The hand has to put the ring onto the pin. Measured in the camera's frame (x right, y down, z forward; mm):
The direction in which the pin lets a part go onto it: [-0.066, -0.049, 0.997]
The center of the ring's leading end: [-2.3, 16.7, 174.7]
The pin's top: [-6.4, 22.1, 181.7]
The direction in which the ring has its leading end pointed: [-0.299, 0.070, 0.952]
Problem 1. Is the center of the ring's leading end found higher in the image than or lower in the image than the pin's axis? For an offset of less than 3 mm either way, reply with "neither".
Higher
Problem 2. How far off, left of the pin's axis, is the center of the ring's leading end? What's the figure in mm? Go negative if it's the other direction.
-3.7
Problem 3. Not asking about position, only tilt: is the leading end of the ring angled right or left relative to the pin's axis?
Left
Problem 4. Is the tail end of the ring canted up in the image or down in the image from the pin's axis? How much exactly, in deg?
Up, 7°
